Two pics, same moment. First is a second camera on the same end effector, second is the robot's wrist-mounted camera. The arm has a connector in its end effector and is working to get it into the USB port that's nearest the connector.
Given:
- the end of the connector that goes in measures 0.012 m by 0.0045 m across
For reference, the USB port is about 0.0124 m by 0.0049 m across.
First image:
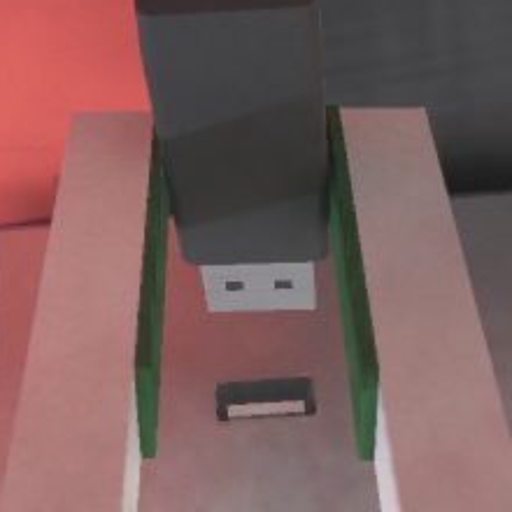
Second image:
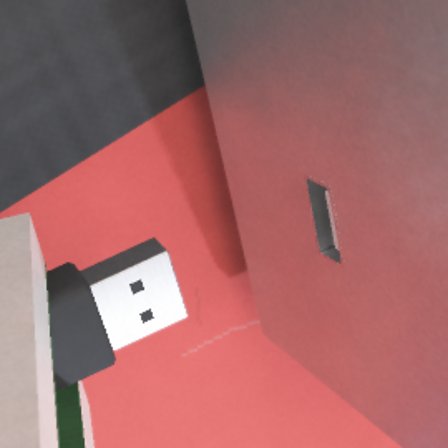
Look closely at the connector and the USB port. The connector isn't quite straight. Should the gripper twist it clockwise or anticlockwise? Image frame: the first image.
anticlockwise
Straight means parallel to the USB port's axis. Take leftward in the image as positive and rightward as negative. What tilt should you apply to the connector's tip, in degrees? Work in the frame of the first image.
3°
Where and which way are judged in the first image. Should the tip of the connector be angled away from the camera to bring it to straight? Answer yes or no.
yes
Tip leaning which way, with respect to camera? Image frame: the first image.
Toward the camera.
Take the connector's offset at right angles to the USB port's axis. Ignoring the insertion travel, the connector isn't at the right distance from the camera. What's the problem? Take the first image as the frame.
It's too far from the camera.
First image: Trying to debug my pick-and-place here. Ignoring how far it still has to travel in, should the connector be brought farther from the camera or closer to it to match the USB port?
Closer
